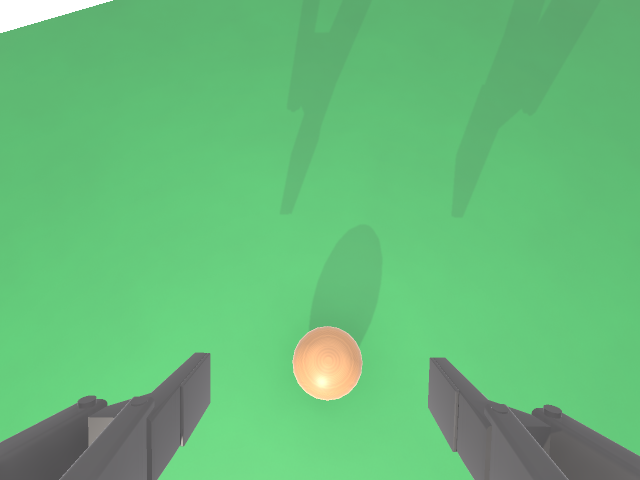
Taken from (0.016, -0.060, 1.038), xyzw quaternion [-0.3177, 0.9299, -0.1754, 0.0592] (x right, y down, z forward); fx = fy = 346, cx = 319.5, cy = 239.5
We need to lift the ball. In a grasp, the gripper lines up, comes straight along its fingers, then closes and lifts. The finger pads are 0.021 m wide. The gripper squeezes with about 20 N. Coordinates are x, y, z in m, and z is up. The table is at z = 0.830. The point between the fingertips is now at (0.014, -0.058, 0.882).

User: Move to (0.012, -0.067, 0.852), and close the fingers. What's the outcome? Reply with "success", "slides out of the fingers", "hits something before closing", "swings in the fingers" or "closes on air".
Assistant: success

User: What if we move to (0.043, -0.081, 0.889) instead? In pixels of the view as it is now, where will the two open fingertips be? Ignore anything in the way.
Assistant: (194, 290) and (402, 294)

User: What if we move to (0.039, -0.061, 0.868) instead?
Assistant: (187, 338) and (379, 341)

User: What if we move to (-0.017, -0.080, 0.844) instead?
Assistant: (305, 381) and (480, 385)

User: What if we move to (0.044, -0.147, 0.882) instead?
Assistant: (290, 192) and (469, 195)

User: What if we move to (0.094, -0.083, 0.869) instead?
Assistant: (143, 238) and (315, 241)

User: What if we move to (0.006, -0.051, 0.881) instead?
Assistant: (212, 406) and (435, 410)
